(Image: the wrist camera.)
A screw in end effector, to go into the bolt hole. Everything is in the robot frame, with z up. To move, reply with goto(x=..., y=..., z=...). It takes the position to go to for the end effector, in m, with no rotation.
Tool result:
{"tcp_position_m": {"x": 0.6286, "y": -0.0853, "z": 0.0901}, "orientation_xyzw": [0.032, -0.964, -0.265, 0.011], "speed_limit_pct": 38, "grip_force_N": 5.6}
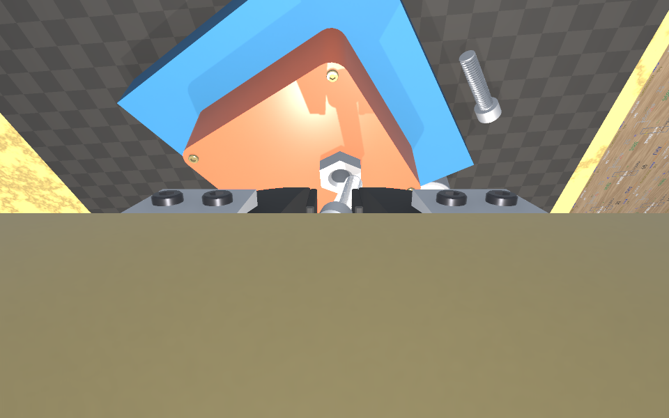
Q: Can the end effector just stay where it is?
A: goto(x=0.6286, y=-0.0853, z=0.0901)

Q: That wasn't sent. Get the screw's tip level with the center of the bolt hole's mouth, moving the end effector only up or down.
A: goto(x=0.6286, y=-0.0853, z=0.0848)
